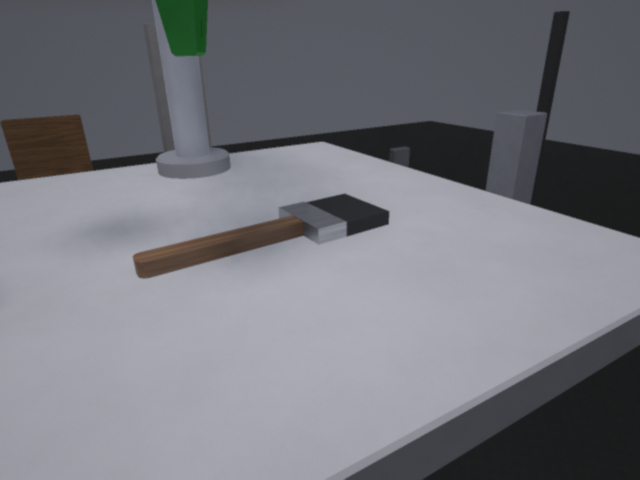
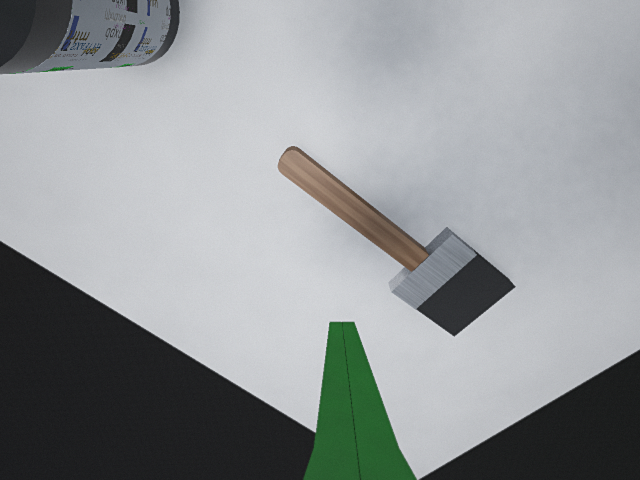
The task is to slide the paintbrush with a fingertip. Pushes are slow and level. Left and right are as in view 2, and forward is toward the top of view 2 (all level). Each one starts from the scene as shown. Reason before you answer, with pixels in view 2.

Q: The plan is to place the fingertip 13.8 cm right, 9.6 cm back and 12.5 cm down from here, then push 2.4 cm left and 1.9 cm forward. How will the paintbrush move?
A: Center of mass: [417, 259]
Path: [499, 323] to [474, 304]
The line of the push goes through the center of mass.
That leaves almost no lever to turn it.
Answer: It slides along with almost no turn.

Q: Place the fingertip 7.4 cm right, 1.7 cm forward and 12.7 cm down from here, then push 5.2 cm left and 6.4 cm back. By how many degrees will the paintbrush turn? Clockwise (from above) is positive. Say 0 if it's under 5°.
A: Center of mass: [417, 259]
Path: [440, 190] to [360, 271]
Looking along the push, its line passes 2.7 cm right of the center of mass.
Pushing on the right turns it counterclockwise.
Answer: -34

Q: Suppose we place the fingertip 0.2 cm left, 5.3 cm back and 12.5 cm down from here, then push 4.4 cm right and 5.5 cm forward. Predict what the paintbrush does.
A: Center of mass: [417, 259]
Path: [327, 279] to [391, 212]
Looking along the push, its line passes 4.2 cm left of the center of mass.
Pushing on the left turns it clockwise.
Answer: It slides, and turns clockwise by about 20° (seen from above).

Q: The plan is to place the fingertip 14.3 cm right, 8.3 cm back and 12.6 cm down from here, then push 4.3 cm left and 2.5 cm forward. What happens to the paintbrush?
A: Center of mass: [417, 259]
Path: [508, 310] to [459, 283]
Looking along the push, its line passes 0.1 cm left of the center of mass.
That leaves almost no lever to turn it.
Answer: It slides along with almost no turn.

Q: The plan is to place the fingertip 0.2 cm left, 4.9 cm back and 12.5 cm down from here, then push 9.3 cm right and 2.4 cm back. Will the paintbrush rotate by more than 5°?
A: Center of mass: [417, 259]
Path: [327, 274] to [445, 300]
Looking along the push, its line passes 2.8 cm right of the center of mass.
Pushing on the right turns it counterclockwise.
Answer: Yes.
